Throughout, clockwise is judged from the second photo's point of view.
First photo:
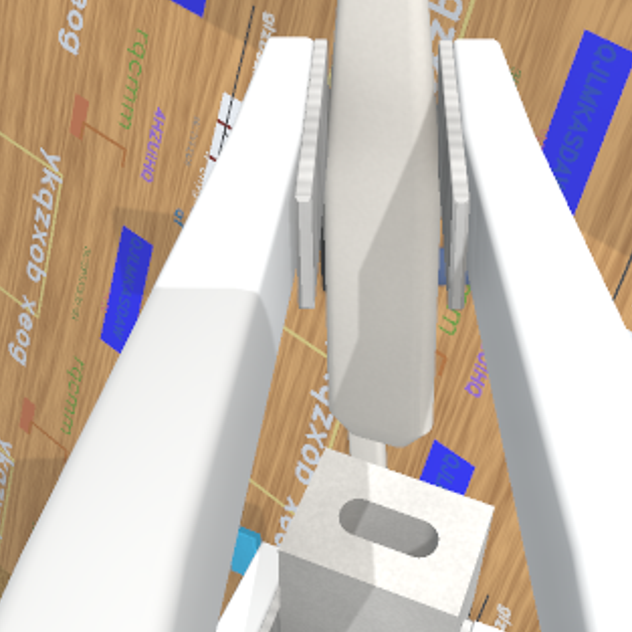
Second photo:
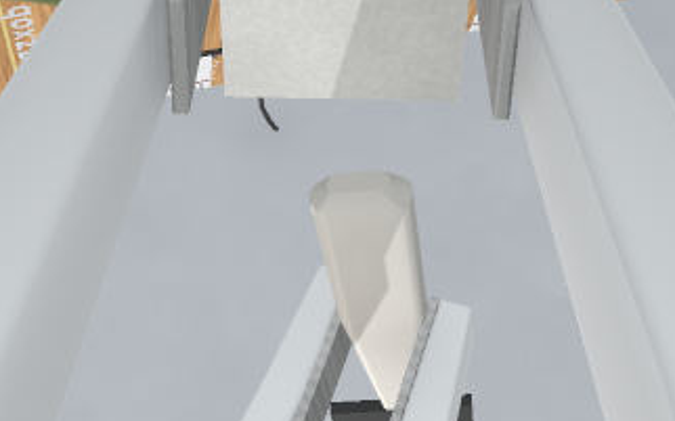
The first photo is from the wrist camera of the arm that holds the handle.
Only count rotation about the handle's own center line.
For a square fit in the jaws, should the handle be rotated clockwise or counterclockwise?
clockwise

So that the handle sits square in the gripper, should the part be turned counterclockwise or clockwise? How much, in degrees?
clockwise, 21°
